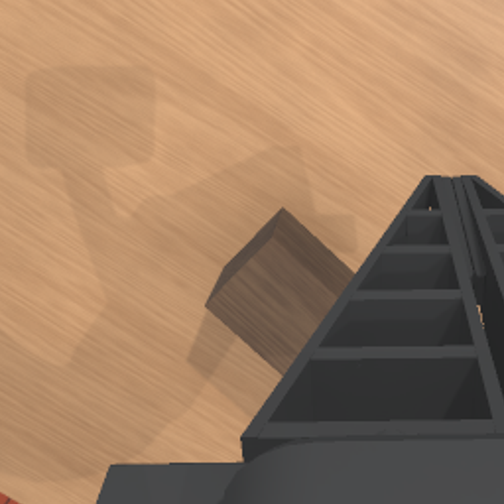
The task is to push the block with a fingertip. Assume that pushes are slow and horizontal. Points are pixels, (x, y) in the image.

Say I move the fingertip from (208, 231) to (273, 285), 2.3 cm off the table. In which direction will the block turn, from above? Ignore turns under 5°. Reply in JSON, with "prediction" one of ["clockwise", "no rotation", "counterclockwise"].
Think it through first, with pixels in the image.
In the image, it goes mostly right.
The center of mass is at (299, 301). Projected to the push's height, it's at (298, 306).
The push's line passes through the center of mass.
Pushing right, through the center of mass, slides it with almost no turn.
Answer: {"prediction": "no rotation"}
